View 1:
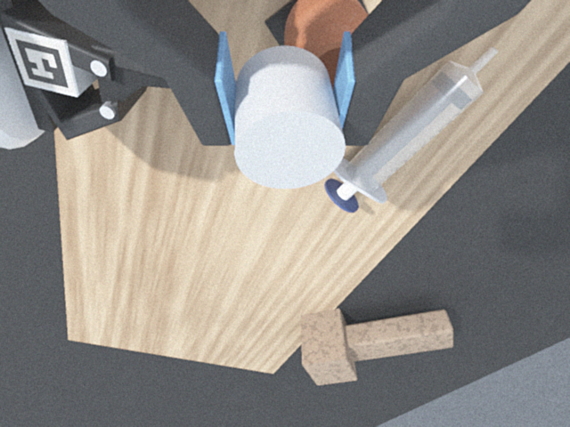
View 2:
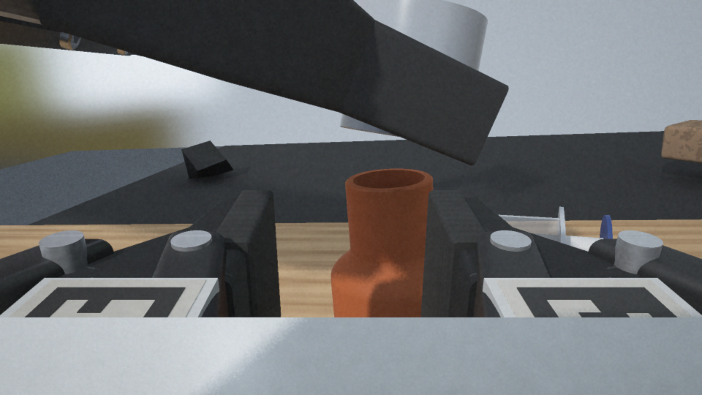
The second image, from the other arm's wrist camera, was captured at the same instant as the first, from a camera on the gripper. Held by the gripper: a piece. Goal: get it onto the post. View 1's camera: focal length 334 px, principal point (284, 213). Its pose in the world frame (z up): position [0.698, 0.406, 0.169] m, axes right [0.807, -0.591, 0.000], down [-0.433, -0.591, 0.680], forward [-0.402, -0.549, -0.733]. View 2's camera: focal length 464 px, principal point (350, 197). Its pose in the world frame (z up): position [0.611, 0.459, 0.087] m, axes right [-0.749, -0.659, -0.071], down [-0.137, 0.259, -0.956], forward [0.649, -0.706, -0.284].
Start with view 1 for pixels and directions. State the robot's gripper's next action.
Tilt the piece's rear end 15° towards the camera, pivoting on its leading end. Shift the piece 18.1 mm right and 5.7 mm away from the camera. Then push it straight on.
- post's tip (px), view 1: (338, 78)
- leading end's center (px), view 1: (282, 90)
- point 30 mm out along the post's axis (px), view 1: (351, 120)
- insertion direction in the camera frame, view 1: [0.00, -0.68, 0.73]
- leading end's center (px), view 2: (401, 136)
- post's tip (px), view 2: (388, 178)
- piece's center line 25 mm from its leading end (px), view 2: (420, 22)
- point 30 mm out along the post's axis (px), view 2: (382, 65)
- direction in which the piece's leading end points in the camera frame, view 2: [-0.15, 0.98, 0.16]
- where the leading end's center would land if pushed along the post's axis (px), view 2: (403, 197)
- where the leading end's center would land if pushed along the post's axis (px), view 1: (283, 72)

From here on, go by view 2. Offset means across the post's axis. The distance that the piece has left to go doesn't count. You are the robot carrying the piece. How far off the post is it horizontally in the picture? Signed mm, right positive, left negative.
+3.6 mm

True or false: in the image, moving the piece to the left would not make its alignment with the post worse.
True
